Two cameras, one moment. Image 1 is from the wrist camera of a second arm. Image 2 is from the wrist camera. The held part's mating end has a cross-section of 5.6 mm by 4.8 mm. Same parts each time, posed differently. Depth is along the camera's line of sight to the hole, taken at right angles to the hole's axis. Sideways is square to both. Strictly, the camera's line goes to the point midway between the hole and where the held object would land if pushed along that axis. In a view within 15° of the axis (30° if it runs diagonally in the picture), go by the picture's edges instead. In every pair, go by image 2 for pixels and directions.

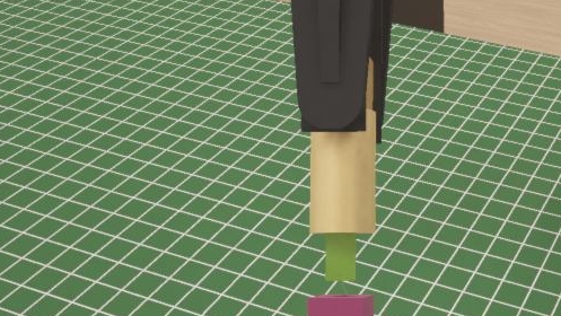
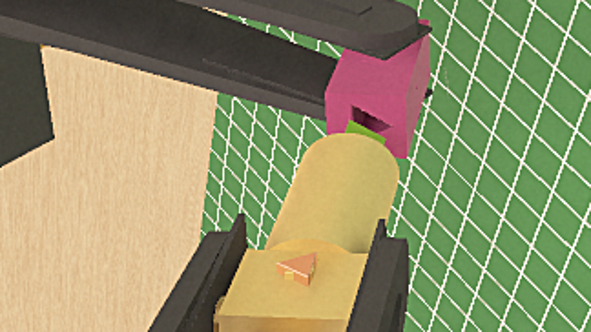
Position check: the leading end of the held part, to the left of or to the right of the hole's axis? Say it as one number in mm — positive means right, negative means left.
0
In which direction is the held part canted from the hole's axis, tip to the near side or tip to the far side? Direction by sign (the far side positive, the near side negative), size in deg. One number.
0.0
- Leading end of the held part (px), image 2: (362, 137)

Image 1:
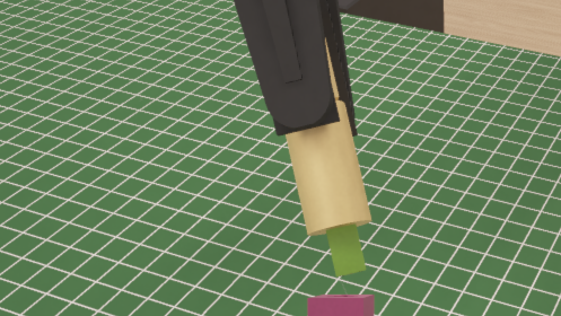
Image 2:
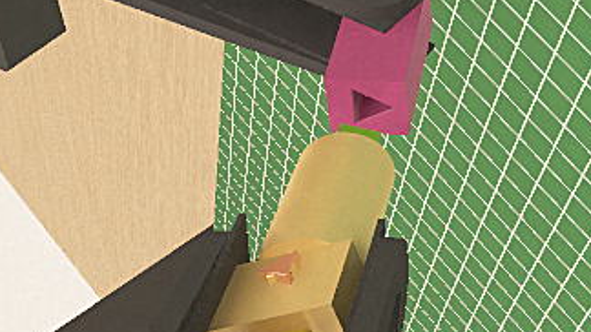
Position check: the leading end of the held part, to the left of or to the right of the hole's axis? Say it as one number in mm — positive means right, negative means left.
0
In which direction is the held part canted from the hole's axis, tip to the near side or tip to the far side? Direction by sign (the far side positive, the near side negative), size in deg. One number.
13.1
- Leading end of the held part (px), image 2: (358, 137)

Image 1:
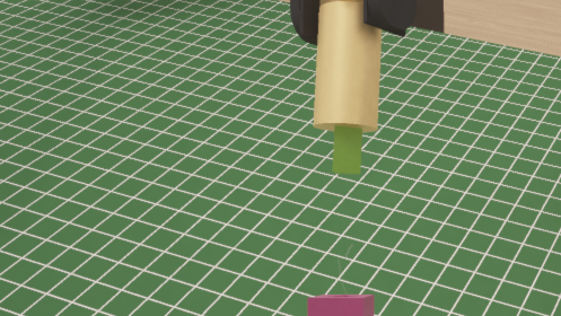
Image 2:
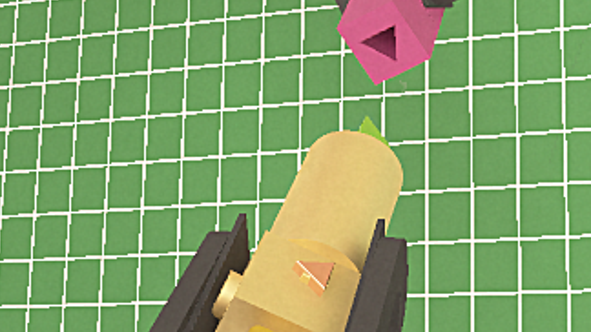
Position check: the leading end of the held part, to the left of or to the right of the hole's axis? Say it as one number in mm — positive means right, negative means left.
2
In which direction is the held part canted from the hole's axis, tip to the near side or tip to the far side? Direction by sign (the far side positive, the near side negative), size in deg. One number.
-1.6
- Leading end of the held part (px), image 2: (369, 134)

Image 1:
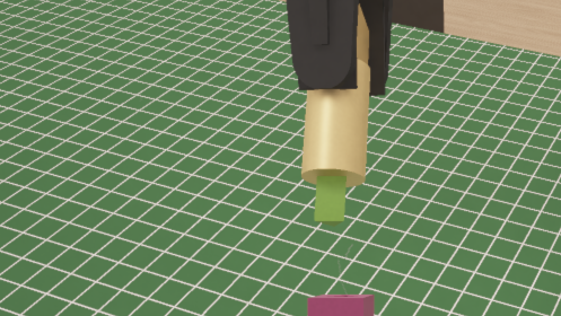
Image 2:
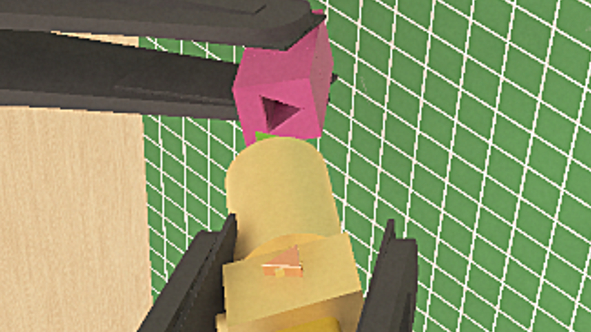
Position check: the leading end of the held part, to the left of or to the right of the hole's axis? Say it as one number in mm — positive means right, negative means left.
0
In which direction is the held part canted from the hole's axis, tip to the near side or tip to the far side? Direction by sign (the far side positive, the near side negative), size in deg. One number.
4.1
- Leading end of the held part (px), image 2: (271, 145)
